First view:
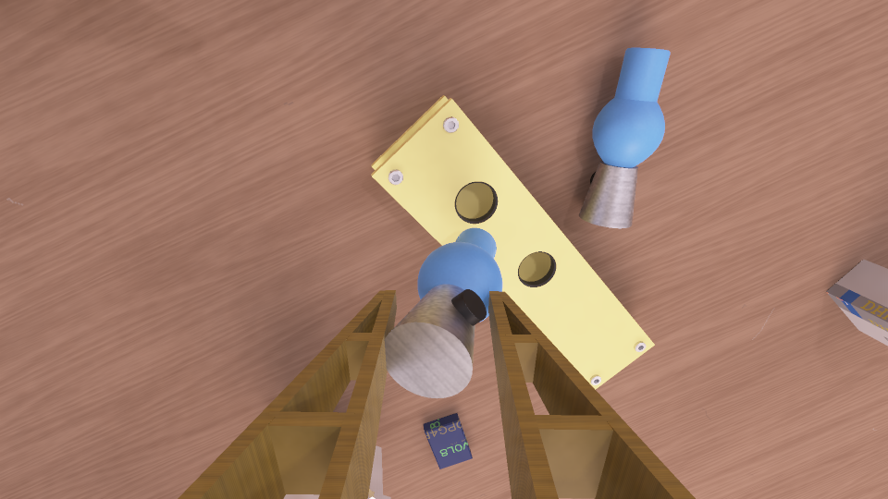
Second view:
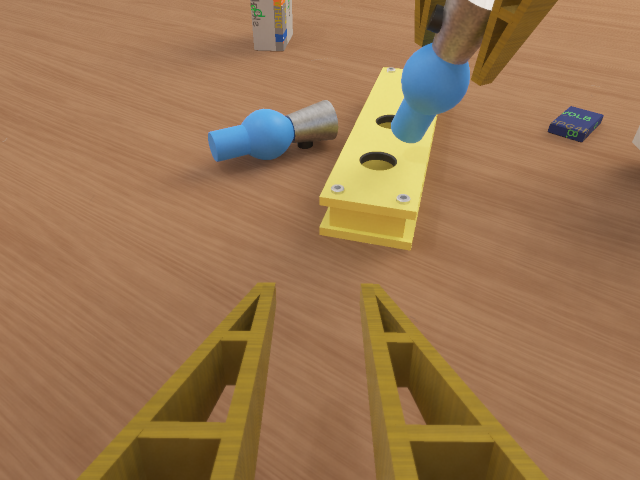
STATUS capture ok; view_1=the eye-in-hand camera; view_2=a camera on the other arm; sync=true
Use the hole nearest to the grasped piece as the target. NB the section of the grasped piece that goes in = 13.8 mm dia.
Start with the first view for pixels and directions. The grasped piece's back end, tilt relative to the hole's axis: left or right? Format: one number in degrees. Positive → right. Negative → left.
-23

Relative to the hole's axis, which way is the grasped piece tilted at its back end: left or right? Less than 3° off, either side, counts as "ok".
left

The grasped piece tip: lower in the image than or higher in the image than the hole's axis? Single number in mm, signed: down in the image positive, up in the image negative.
12

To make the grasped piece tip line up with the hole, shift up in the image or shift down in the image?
up

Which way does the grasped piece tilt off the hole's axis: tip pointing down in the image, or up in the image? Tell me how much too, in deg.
up, 1°

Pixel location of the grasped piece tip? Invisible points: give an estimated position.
(476, 246)

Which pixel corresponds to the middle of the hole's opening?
(476, 203)

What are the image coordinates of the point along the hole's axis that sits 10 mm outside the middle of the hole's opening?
(483, 212)

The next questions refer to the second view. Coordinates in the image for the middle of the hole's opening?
(378, 160)

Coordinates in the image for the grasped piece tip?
(406, 131)

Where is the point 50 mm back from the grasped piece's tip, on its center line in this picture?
(468, 19)

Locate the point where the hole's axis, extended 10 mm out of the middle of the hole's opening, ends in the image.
(380, 138)

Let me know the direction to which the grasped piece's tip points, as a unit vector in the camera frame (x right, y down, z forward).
[-0.23, 0.51, 0.83]

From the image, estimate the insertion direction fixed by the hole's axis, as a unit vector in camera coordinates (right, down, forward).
[0.00, 0.78, 0.63]

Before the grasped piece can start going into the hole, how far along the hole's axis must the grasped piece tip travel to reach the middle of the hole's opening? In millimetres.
11 mm

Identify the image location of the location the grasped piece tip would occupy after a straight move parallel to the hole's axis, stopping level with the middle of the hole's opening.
(403, 155)

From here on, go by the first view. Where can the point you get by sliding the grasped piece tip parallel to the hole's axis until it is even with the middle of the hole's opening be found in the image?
(469, 234)

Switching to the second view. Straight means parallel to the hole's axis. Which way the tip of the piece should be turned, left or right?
It should be turned to the right.

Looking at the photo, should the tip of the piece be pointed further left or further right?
It should be pointed further right.

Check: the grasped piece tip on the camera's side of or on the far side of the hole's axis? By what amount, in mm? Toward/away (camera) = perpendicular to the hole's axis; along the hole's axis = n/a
far side, 6 mm
